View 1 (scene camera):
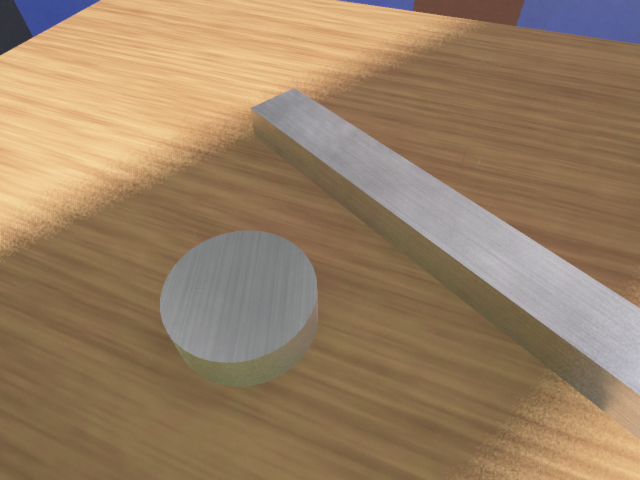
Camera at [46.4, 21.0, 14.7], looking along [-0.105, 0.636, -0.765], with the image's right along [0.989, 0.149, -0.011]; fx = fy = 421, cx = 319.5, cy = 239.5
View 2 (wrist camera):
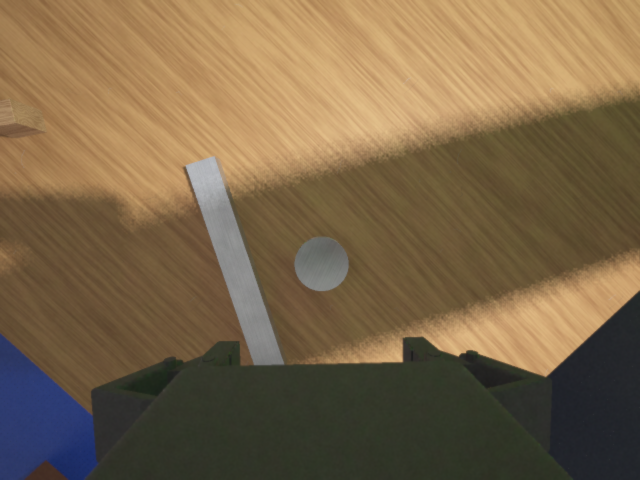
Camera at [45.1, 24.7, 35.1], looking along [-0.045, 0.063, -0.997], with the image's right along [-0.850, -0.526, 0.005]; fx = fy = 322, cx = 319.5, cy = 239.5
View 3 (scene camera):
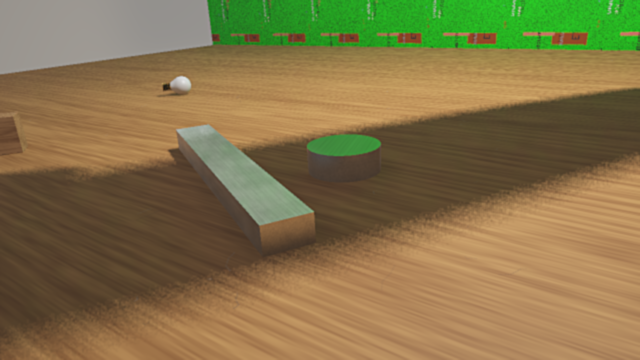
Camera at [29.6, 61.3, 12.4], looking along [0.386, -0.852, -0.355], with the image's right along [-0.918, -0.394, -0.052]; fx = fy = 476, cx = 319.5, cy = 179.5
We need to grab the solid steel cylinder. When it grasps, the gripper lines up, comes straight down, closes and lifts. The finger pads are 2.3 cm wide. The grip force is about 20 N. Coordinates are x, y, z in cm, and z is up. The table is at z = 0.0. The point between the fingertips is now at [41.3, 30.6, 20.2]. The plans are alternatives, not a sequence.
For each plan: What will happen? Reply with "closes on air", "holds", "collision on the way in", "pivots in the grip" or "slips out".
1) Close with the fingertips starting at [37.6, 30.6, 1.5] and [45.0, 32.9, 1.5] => slips out
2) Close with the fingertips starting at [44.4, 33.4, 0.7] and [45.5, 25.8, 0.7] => slips out
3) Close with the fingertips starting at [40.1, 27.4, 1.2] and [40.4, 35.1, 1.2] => collision on the way in
